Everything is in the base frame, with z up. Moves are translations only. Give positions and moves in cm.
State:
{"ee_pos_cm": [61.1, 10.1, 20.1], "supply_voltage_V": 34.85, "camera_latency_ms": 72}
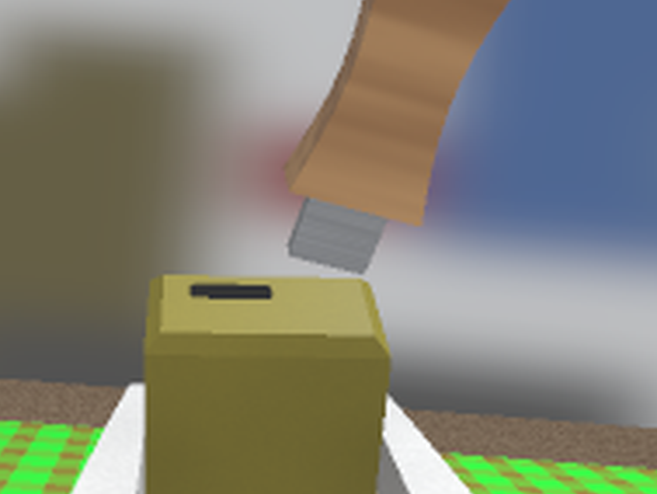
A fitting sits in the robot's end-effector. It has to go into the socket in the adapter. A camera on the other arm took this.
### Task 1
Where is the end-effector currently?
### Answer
[61.1, 10.1, 20.1]
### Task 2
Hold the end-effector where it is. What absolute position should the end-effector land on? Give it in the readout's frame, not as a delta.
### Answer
[61.1, 10.1, 20.1]
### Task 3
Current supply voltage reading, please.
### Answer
34.85 V
